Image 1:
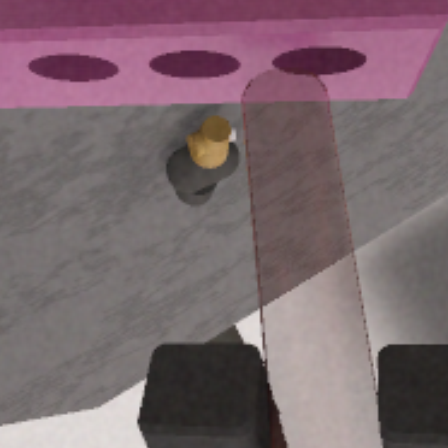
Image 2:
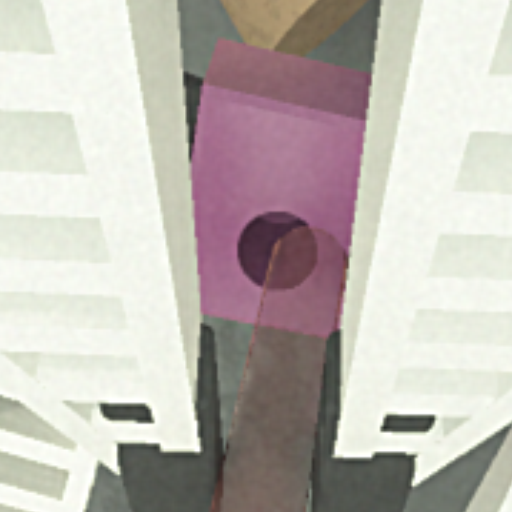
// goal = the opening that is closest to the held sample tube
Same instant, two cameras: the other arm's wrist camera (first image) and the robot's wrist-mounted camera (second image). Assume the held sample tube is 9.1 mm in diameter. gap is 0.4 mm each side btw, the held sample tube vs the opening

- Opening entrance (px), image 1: (319, 61)
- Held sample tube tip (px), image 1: (283, 90)
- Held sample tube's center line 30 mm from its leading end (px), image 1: (320, 383)
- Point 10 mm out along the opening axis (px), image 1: (324, 155)
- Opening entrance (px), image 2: (277, 251)
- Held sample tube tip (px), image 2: (310, 256)
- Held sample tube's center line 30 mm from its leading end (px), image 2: (273, 439)
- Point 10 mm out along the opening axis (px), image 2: (276, 282)
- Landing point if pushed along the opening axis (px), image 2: (310, 248)
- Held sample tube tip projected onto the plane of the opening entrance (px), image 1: (282, 66)
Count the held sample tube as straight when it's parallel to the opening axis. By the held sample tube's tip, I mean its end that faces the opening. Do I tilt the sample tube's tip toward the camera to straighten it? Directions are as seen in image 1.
Yes.
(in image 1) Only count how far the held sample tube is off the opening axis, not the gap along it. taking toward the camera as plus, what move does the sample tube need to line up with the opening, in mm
+1.1 mm
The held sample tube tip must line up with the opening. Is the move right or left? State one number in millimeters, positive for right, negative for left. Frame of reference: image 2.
-4.0
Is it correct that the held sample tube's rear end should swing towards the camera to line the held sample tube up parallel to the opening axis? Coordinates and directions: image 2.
Yes
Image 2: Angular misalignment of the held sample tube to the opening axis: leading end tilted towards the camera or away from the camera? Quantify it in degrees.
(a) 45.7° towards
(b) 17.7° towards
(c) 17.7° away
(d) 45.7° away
b
